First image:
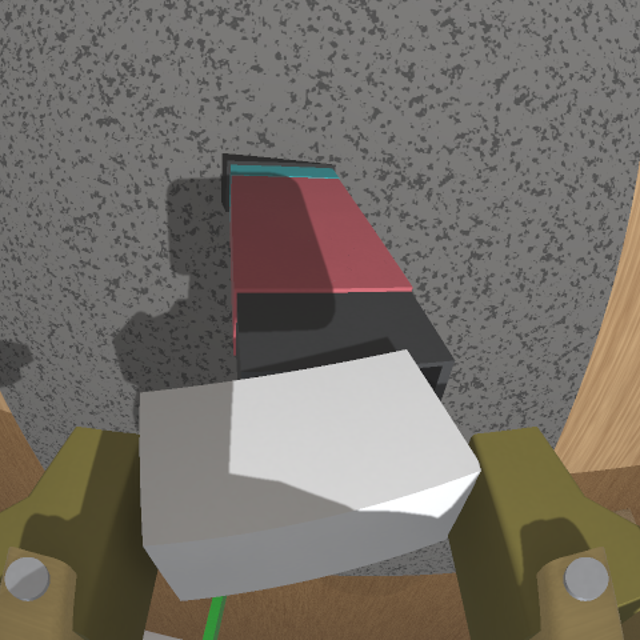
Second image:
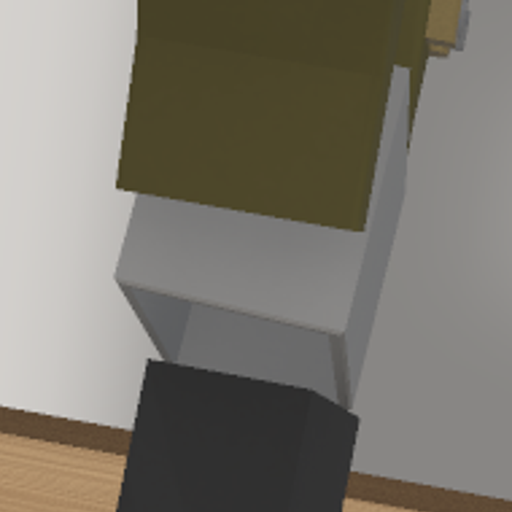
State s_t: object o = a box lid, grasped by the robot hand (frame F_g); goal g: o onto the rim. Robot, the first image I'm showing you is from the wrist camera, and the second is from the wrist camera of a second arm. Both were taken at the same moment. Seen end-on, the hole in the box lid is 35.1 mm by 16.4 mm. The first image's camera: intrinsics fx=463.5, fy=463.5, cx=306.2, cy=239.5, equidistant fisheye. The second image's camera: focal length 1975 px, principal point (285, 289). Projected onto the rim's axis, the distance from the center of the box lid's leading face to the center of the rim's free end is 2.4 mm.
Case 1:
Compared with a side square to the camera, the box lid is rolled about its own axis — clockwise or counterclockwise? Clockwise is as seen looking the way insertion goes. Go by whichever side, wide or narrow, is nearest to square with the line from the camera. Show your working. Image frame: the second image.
Across its leading end, its midline runs from (141, 328) to (348, 377)
Square to the camera, that would run from (140, 325) to (347, 379)
So it's rolled about 7° clockwise
Answer: clockwise
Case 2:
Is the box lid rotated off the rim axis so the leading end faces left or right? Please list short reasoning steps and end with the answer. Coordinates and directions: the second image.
Leading end at (244, 352)
10 mm back along its center line: (271, 245)
If it were straight, that would be at (266, 242)
The difference has a component of 5.9 px right
At about 11.2 px/mm, that's 5.9 / 11.2 = 0.5 mm
Its tail end leans asin(0.5 / 10) = 3° that way, so its leading end points left
Answer: left
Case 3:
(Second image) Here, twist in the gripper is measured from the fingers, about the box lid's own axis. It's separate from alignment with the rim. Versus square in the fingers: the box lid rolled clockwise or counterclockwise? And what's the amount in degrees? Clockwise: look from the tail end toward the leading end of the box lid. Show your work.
Across its leading end, its midline runs from (141, 328) to (348, 377)
Square in the fingers, that would run from (140, 327) to (348, 377)
So it's rolled about 0°
Answer: 0°
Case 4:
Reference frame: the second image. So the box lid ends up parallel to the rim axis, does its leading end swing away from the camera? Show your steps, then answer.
Leading end at (244, 352)
10 mm back along its center line: (271, 245)
If it were straight, that would be at (266, 242)
The difference has a component of 1.4 px away from the camera
At about 1.39 px/mm, that's 1.4 / 1.39 = 1.0 mm
Its tail end leans asin(1.0 / 10) = 6° that way, so its leading end points toward the camera
Answer: yes
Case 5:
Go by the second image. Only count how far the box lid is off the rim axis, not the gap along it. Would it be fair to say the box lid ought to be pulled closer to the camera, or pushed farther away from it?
pushed
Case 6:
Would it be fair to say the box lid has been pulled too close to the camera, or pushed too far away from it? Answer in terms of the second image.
pulled
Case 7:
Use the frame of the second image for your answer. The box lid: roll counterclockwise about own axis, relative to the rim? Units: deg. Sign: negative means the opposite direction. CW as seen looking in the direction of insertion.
5
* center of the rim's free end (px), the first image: (348, 402)
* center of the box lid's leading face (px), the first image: (280, 416)
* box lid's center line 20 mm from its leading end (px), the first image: (316, 533)
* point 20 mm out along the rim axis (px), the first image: (382, 508)
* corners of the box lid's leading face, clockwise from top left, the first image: (139, 391), (405, 348), (389, 429), (167, 470)
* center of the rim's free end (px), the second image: (262, 390)
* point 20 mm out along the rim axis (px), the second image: (303, 183)
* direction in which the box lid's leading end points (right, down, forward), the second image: [-0.24, 0.95, -0.20]
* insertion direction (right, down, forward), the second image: [-0.20, 0.98, -0.10]
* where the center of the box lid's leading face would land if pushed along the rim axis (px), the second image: (238, 379)
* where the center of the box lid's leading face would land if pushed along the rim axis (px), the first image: (278, 405)
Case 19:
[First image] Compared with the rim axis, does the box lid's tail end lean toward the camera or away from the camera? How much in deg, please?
away, 3°
